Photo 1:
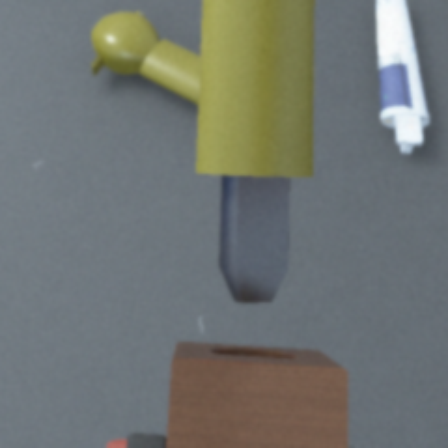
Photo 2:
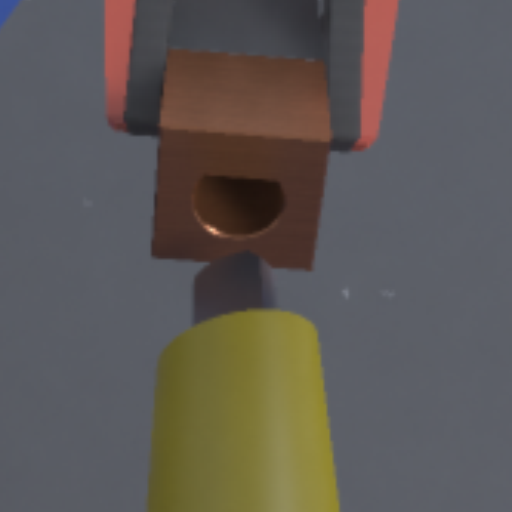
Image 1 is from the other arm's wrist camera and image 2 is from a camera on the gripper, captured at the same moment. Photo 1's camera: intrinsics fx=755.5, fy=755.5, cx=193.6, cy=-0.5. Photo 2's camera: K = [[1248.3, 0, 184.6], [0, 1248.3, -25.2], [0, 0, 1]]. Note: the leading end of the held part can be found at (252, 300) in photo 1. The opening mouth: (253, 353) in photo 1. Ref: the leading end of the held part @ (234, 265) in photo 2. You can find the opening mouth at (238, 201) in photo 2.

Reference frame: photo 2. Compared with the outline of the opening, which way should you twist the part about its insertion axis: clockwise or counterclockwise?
Twist it clockwise.

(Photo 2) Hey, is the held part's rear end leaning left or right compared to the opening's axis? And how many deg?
1° right

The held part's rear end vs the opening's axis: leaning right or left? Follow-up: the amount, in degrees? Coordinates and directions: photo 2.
1° right

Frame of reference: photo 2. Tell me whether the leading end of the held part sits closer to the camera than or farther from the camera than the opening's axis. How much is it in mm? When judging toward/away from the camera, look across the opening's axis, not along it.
5.8 mm farther

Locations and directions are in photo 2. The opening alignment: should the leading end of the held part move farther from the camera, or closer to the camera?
Closer

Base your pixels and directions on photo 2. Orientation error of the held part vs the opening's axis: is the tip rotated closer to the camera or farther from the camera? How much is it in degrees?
8° farther

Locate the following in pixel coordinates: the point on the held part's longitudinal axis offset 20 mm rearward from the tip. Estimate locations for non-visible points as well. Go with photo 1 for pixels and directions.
(255, 179)

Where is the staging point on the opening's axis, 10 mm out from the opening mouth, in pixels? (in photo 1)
(255, 286)

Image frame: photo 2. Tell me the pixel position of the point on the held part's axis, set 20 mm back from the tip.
(236, 348)

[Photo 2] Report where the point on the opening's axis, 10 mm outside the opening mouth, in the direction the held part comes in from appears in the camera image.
(237, 245)

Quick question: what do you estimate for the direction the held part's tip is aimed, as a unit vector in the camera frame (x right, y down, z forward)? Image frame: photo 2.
[0.02, -0.34, 0.94]

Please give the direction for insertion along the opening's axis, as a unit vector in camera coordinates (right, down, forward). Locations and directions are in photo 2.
[0.05, -0.47, 0.88]

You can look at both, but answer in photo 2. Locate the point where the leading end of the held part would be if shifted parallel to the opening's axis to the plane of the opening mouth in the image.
(235, 231)

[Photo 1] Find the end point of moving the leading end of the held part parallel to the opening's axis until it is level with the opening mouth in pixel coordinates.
(251, 349)
